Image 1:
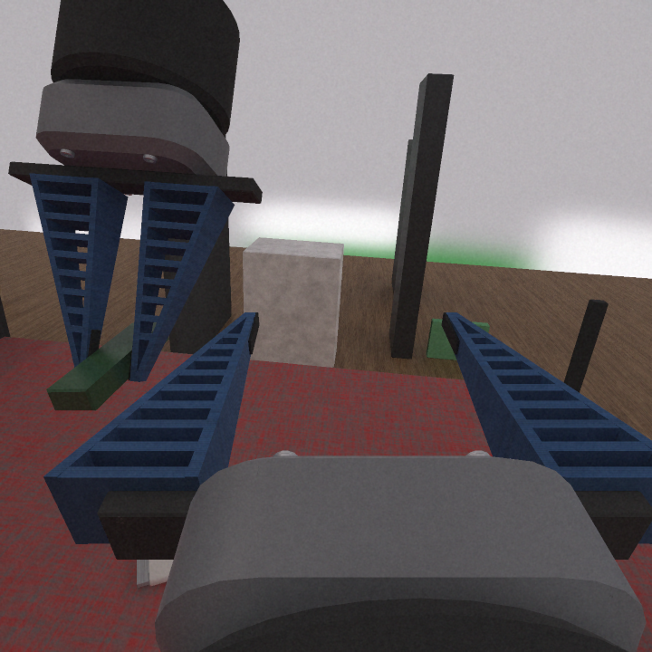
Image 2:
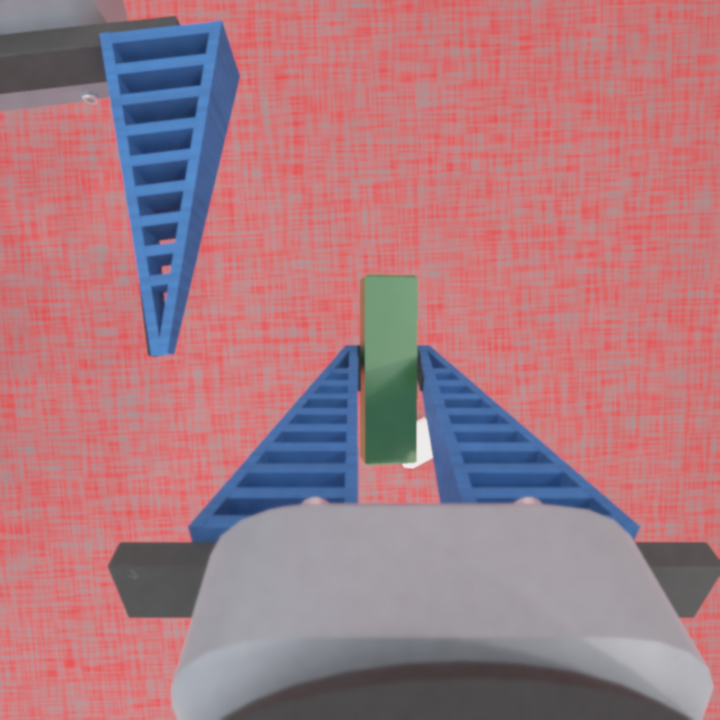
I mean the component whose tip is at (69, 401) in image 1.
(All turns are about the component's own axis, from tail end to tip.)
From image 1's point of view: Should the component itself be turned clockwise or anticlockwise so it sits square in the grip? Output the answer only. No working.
clockwise
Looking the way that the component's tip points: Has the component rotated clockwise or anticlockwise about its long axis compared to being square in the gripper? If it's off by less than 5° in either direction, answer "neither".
clockwise
